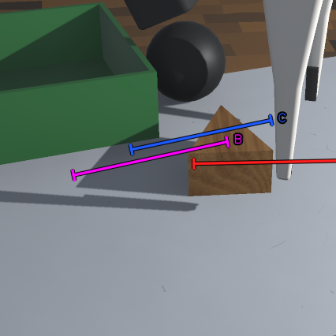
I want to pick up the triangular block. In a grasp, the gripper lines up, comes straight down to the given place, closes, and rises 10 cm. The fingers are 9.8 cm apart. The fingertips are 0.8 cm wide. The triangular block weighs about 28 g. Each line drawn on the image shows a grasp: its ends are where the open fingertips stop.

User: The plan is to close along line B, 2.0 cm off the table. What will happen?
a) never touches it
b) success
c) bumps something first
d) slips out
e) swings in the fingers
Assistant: c
